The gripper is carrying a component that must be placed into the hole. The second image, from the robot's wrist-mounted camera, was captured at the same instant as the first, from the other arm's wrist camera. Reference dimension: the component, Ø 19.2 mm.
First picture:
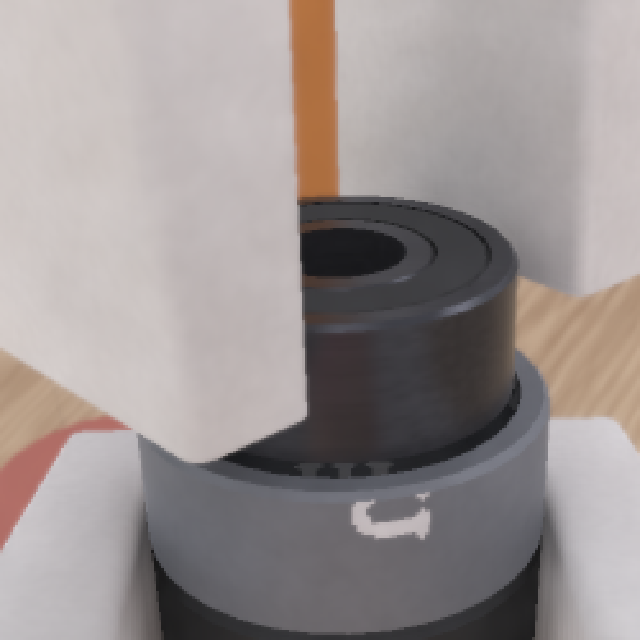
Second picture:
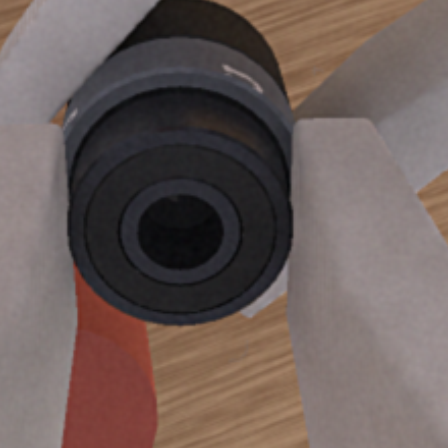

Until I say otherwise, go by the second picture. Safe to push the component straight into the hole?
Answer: Yes. It's lined up and straight, so slide it straight in.
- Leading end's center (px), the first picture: [341, 376]
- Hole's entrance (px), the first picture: [342, 385]
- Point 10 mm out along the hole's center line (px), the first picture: [337, 218]
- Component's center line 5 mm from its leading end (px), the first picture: [339, 294]
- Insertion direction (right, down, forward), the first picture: [0.01, 0.82, 0.57]
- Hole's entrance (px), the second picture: [179, 189]
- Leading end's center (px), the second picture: [179, 192]
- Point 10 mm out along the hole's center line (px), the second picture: [180, 243]
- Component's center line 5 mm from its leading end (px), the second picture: [180, 218]
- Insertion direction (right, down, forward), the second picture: [-0.03, -0.47, 0.88]
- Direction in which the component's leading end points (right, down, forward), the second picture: [-0.03, -0.47, 0.88]
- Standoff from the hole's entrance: 0.6 mm
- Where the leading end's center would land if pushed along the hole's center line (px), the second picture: [179, 190]
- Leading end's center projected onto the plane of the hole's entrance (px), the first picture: [341, 385]
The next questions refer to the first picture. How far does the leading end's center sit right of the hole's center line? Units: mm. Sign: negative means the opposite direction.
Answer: 0.0
